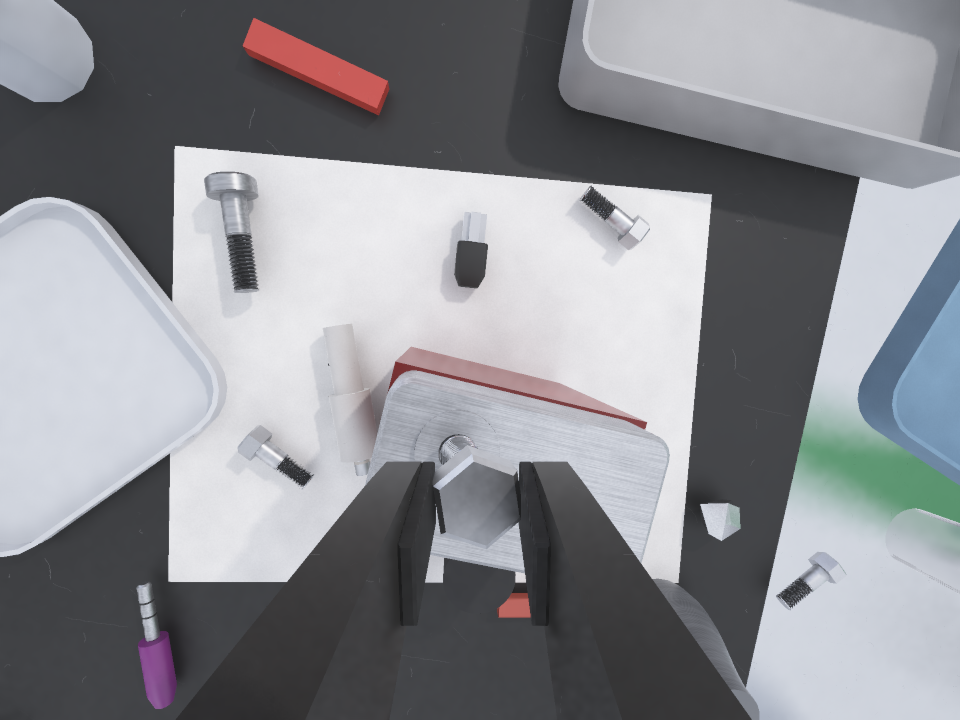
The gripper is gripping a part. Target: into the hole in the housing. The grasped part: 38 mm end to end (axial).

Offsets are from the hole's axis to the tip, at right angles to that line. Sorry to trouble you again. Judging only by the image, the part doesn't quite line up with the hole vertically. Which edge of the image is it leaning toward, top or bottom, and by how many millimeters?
Top, 1.0 mm
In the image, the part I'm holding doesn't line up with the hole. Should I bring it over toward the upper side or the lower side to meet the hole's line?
lower
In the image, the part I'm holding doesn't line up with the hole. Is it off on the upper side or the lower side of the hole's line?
upper
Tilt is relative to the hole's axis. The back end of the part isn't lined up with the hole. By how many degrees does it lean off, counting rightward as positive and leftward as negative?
+3°
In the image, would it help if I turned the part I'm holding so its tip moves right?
Yes
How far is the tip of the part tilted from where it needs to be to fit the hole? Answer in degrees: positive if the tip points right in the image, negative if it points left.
-3°
